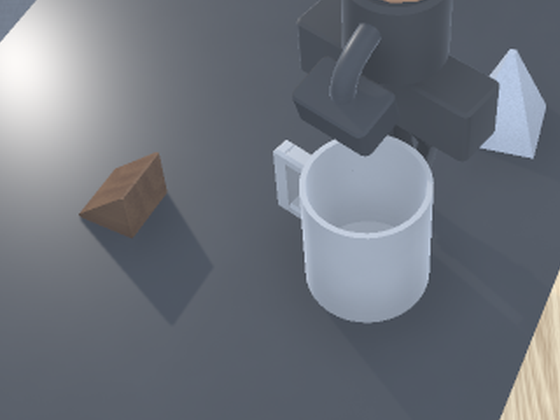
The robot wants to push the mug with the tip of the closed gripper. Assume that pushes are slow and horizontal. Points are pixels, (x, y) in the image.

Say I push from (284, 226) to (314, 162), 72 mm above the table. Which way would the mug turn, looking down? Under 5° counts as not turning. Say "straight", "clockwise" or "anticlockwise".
clockwise
